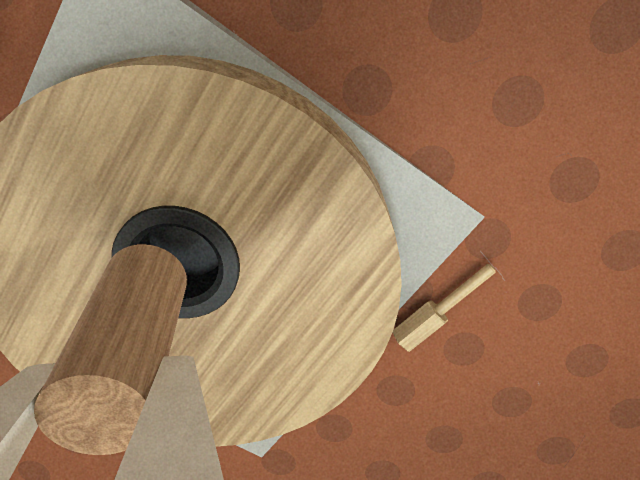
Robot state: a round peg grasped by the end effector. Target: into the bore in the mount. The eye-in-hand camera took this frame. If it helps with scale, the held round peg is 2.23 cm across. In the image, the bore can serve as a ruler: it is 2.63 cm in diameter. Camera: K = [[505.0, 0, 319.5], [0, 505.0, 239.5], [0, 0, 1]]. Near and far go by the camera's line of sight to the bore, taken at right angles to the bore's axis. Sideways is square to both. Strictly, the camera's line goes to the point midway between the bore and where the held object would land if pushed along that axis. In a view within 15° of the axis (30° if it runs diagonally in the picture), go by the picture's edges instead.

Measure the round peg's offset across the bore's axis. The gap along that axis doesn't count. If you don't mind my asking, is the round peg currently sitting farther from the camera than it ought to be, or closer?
closer
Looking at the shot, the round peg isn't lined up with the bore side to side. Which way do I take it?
Right
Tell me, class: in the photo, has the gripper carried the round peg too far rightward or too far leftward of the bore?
It has carried it too far leftward.
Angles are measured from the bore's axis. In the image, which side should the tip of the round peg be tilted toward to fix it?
Right
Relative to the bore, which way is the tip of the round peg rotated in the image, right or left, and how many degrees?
Left, 6 degrees
